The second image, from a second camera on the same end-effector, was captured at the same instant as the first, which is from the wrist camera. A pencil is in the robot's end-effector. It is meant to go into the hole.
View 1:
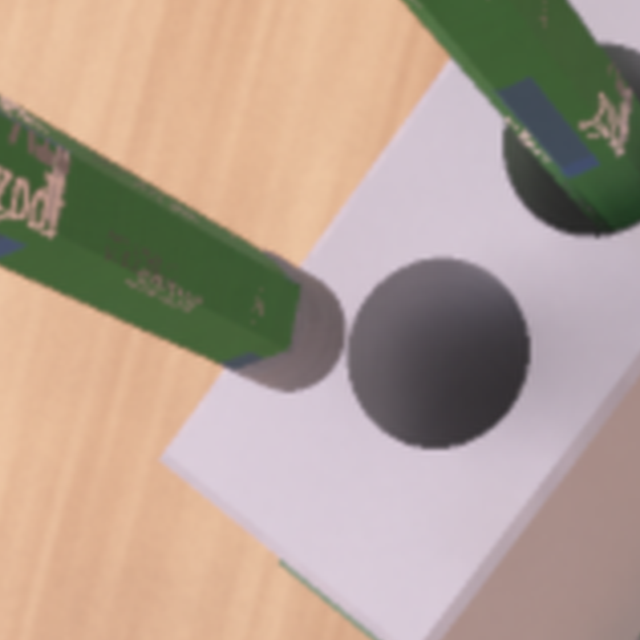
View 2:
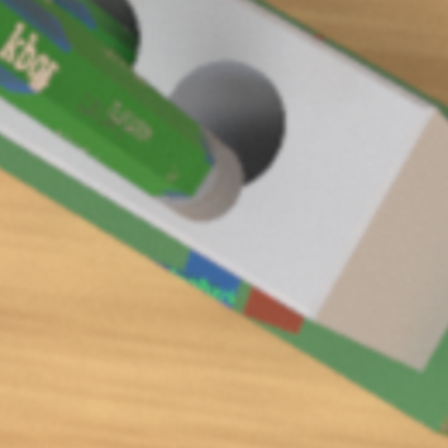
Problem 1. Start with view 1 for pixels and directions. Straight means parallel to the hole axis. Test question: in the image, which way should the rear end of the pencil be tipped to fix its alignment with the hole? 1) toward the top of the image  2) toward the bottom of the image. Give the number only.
1
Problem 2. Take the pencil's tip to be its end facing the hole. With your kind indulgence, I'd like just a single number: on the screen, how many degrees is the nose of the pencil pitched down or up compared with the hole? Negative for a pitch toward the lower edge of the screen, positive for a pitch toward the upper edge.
+3°
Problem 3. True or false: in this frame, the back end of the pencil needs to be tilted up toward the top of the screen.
True
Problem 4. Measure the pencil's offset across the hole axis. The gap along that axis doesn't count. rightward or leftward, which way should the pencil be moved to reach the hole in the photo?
rightward
